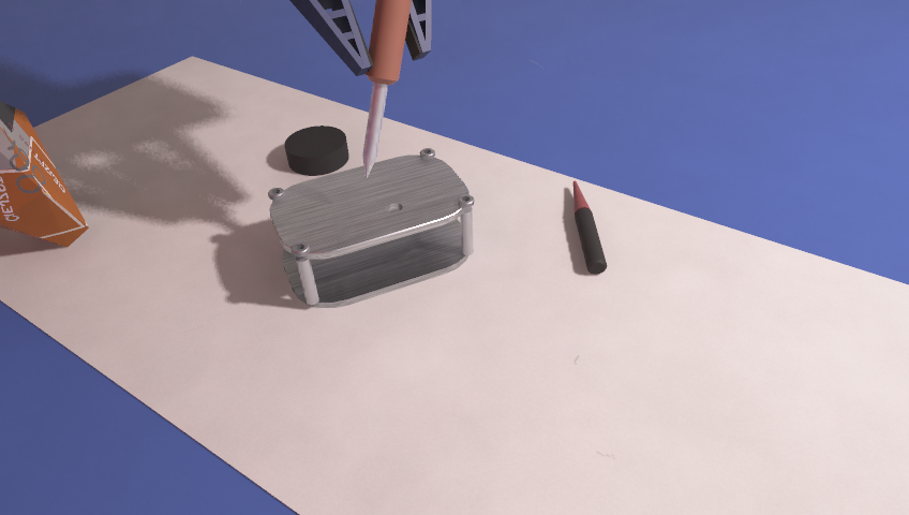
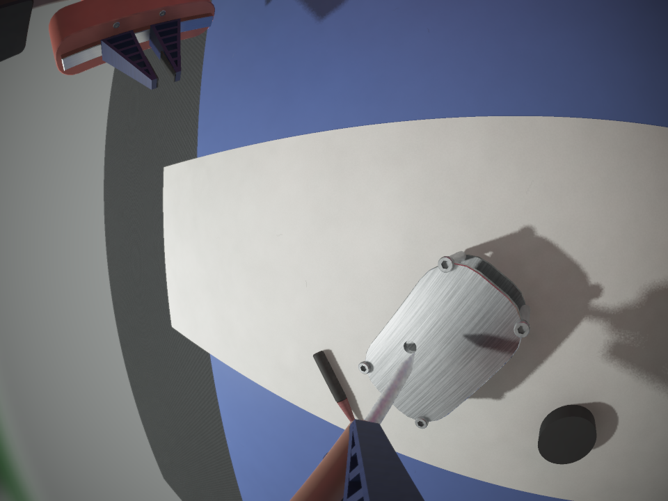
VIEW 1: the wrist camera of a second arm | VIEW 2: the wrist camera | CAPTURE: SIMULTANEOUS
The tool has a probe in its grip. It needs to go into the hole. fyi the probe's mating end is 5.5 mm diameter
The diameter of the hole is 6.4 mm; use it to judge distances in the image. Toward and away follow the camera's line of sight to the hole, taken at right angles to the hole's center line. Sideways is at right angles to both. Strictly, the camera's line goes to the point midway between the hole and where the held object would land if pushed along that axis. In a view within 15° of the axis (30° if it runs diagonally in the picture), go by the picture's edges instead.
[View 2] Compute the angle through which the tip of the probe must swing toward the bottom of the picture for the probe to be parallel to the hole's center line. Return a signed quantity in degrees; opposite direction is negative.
14.0
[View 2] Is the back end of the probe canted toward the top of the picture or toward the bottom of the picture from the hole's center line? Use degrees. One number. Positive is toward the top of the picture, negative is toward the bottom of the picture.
-14.0
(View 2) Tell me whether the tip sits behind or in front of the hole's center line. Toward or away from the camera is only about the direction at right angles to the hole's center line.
in front
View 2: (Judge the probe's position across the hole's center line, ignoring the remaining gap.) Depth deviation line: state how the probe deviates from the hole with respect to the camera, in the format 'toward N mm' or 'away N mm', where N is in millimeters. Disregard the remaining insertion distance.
toward 9 mm
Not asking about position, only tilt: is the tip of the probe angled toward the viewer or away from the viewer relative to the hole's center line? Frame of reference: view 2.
toward
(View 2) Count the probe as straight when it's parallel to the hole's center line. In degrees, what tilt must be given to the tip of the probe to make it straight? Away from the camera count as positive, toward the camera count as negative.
+19.8°
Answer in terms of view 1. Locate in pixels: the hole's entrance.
(394, 207)
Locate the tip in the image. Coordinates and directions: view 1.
(366, 177)
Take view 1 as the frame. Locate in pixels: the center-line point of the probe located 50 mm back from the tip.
(387, 42)
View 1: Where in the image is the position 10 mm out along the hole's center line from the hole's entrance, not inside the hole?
(392, 186)
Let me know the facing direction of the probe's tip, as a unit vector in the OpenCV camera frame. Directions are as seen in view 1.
[-0.19, 0.92, 0.33]
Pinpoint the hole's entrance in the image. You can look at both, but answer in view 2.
(410, 347)
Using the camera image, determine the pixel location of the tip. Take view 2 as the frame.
(414, 353)
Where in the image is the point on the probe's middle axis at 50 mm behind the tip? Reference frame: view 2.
(346, 460)
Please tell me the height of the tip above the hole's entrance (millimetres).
15 mm
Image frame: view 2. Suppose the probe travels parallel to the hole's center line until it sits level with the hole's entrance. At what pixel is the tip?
(427, 340)
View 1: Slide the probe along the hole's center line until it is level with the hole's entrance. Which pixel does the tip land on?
(371, 208)
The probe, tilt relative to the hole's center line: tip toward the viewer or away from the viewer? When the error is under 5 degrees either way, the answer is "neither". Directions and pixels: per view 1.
toward
